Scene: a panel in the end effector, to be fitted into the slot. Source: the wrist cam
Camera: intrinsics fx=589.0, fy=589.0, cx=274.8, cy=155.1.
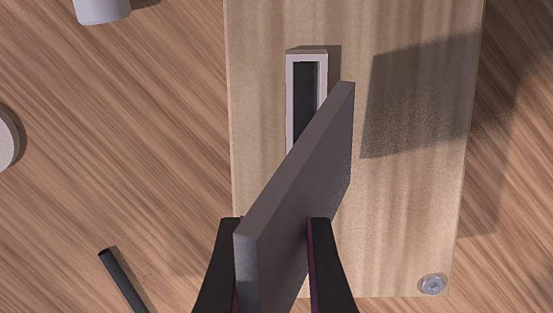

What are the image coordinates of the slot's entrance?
[306, 119]
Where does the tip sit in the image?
[344, 133]
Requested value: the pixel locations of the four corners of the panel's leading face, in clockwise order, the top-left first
[338, 79], [355, 81], [350, 182], [335, 179]
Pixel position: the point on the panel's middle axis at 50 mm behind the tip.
[269, 268]
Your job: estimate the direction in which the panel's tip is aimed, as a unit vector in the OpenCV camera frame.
[0.34, -0.47, 0.81]
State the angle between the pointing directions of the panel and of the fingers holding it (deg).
20°
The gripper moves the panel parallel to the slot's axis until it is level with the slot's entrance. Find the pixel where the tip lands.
[342, 124]
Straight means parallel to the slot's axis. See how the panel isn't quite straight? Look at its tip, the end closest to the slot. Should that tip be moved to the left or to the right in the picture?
Left
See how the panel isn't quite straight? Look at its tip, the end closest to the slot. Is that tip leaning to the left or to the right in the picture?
Right
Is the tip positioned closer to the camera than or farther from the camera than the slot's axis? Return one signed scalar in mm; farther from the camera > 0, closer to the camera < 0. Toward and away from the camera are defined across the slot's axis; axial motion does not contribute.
3.1
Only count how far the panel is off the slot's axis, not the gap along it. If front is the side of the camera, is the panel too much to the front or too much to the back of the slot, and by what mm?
Too much to the back, 3.1 mm.
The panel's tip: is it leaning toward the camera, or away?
toward
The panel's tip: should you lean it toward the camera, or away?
away
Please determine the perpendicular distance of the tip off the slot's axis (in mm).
8.7 mm
